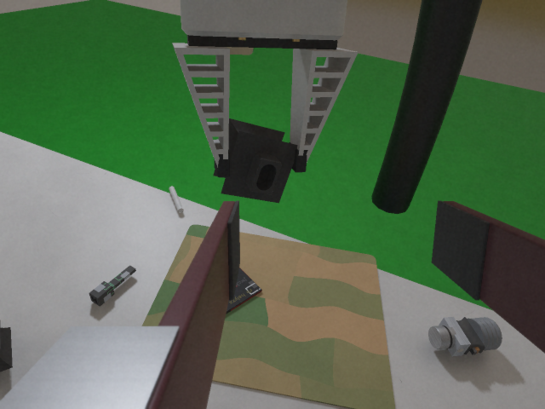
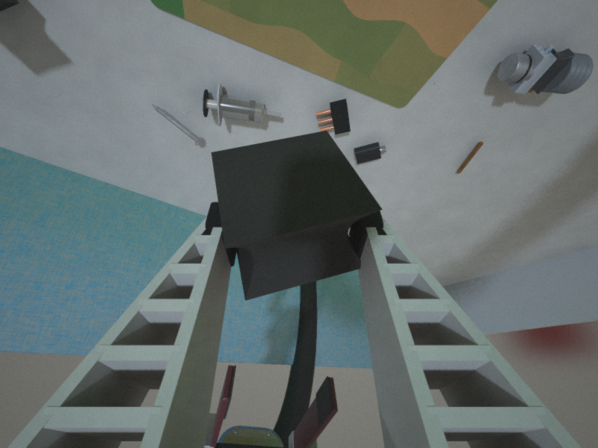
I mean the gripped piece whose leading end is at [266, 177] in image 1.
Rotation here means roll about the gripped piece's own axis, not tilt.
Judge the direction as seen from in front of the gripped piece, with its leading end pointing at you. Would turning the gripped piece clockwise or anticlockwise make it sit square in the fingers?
Anticlockwise
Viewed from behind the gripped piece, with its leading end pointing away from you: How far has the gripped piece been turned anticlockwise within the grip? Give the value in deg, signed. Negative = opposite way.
+16
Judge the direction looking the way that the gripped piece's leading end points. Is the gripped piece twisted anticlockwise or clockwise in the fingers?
Anticlockwise
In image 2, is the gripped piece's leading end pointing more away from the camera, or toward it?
Away
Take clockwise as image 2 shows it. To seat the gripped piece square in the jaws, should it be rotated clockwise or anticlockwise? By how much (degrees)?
16 deg clockwise
